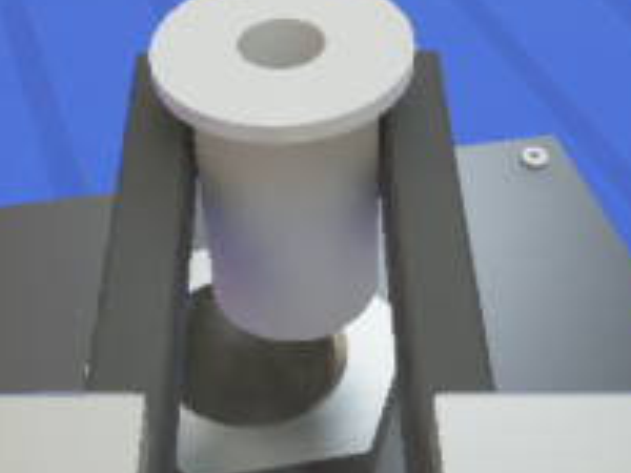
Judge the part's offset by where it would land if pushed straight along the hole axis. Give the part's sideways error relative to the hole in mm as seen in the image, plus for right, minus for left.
+4.9 mm
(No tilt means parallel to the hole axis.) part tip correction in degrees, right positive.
-3.7
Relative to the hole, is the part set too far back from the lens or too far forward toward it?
Too far back from the lens, 1.7 mm.
